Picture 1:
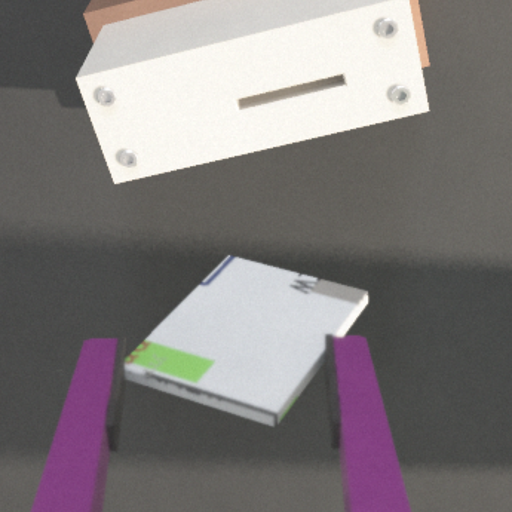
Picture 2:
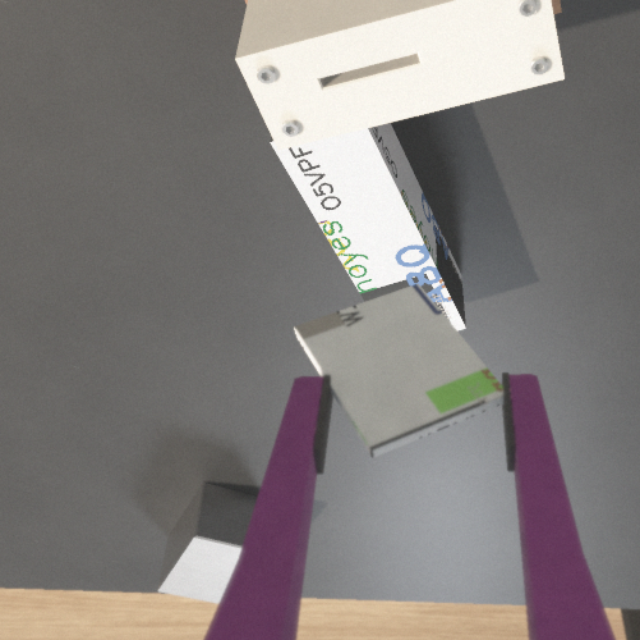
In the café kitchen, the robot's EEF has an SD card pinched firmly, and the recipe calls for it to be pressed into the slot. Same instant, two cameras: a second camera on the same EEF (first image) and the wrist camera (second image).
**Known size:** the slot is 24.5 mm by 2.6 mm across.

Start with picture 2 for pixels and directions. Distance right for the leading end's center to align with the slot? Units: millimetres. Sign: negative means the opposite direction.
+1.2

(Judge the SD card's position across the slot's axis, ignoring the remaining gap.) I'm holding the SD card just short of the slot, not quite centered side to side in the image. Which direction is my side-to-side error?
Leftward.
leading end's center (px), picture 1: [297, 277]

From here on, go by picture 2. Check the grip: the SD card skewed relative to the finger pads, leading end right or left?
left
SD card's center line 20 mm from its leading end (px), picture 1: [236, 347]

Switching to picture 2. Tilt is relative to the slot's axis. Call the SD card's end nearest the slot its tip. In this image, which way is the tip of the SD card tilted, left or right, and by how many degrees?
Left, 25 degrees

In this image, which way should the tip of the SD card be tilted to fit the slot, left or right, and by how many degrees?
Right, 25 degrees
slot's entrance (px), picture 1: [290, 93]
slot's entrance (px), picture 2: [369, 71]
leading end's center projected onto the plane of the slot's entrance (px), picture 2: [365, 69]

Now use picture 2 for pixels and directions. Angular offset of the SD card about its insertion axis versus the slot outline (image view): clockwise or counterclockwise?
clockwise
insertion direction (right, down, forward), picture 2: [-0.06, -0.74, 0.67]
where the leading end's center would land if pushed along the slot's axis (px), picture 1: [295, 95]
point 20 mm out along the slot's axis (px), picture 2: [368, 118]
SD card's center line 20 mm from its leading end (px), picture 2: [407, 377]

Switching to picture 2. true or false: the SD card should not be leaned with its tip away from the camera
true
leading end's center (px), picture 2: [357, 308]
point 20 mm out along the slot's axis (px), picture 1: [290, 126]
